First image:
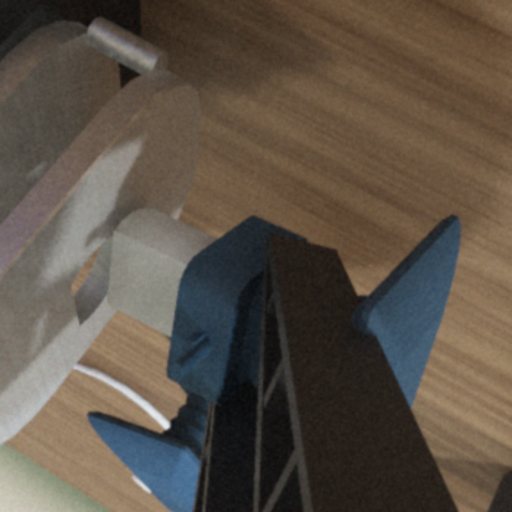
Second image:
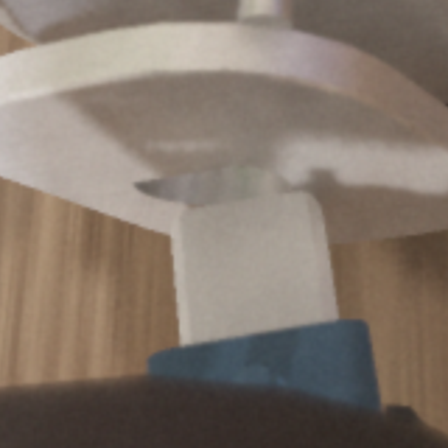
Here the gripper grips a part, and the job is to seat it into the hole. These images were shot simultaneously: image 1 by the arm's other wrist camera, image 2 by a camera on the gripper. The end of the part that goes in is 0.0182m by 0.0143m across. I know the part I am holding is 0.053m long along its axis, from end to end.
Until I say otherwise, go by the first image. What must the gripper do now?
Swing the part's rear end 4° down in the image and 10° away from the camera, pivoting on its tip. Roll it 27° counterclockwise, as seen from its rear end. Shift the part 6.8 mm down in the image and 2.7 mm toward the camera. Then push it straight in.

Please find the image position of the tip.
(128, 255)

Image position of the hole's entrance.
(94, 282)

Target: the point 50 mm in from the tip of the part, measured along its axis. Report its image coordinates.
(391, 383)

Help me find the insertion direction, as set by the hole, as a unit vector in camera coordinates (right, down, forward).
[-0.85, -0.49, 0.17]

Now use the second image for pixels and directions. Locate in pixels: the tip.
(246, 214)

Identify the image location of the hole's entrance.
(212, 185)

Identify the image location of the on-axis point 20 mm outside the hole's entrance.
(202, 365)

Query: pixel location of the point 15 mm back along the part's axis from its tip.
(261, 339)

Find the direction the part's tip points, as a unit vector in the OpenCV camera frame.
[-0.16, -0.84, 0.52]

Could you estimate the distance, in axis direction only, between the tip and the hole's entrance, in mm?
1.8 mm

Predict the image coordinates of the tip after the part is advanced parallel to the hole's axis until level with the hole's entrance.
(246, 200)

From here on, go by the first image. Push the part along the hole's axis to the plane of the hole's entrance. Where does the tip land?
(119, 250)

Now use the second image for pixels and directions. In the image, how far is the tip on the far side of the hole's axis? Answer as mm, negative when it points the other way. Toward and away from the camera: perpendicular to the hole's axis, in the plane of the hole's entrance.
+6.1

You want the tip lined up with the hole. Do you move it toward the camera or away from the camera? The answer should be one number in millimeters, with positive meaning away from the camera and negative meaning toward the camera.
-6.1

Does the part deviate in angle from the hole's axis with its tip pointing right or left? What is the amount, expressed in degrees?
Left, 9°

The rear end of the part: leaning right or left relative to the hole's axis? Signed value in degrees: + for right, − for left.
+9

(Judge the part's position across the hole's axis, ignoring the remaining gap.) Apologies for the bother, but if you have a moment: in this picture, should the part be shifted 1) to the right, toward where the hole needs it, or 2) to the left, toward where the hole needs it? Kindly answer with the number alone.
2

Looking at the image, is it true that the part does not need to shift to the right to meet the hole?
Yes
